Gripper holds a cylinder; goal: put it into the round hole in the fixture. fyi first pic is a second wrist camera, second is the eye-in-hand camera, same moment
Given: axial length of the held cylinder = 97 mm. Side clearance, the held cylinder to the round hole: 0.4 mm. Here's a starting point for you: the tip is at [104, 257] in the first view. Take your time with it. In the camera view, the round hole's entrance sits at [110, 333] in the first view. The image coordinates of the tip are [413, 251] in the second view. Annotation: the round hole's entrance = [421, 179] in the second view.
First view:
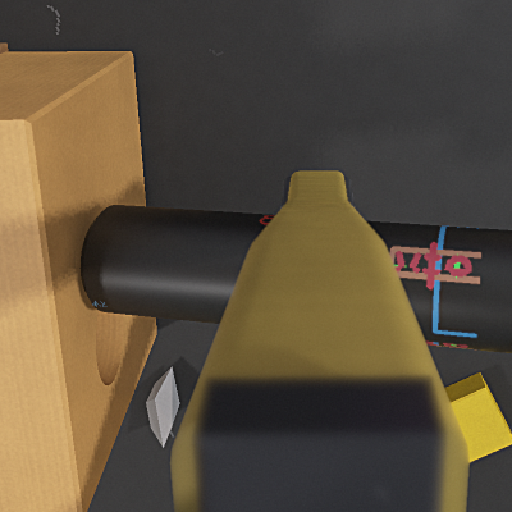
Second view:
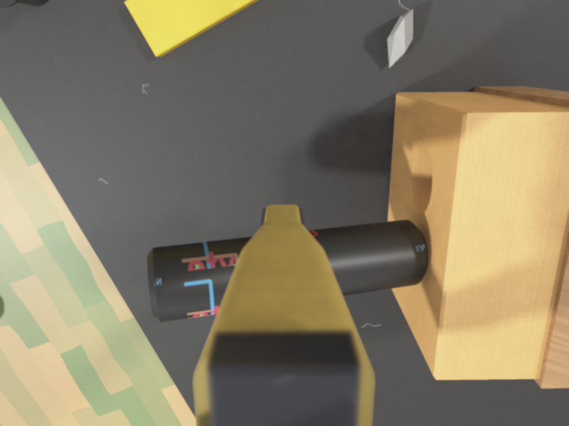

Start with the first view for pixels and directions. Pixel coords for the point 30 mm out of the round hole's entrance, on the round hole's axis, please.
[227, 332]
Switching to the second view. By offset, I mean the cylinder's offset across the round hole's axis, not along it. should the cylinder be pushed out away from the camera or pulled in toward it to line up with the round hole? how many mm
pushed out away from the camera, 1 mm
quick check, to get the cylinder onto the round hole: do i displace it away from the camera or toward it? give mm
away from the camera, 1 mm
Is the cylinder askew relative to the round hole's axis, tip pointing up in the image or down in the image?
up
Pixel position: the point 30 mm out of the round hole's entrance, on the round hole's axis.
[343, 180]
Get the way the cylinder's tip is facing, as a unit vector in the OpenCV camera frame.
[0.97, -0.10, 0.23]
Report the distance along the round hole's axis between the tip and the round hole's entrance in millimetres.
4 mm
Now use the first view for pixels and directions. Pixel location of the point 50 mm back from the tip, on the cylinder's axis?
[311, 274]
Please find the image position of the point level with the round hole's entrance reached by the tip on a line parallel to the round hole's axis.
[89, 257]
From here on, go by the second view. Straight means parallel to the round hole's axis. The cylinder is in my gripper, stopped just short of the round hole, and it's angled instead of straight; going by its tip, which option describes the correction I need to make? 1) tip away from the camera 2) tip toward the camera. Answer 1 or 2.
2
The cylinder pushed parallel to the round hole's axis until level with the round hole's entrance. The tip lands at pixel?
[423, 251]
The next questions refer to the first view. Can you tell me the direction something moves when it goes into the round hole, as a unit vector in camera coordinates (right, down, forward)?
[-1.00, 0.01, 0.00]
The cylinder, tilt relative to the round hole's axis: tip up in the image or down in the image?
up
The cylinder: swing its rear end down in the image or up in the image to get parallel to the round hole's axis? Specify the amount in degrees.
up, 5°
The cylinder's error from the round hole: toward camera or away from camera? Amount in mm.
Toward camera, 21 mm.
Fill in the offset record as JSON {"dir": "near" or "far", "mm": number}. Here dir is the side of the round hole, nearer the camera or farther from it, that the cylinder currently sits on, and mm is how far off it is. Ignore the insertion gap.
{"dir": "near", "mm": 21}
